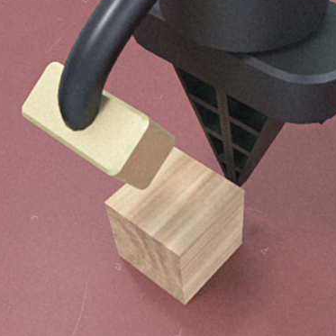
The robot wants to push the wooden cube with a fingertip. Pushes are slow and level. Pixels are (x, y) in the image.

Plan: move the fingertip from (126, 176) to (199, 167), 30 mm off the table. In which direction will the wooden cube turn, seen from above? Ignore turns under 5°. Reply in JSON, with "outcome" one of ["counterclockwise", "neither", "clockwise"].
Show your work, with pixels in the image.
In the image, it goes mostly right.
The center of mass is at (177, 224). Projected to the push's height, it's at (177, 219).
The push's line passes above the center of mass.
Pushing right, above the center of mass, turns it clockwise.
Answer: {"outcome": "clockwise"}
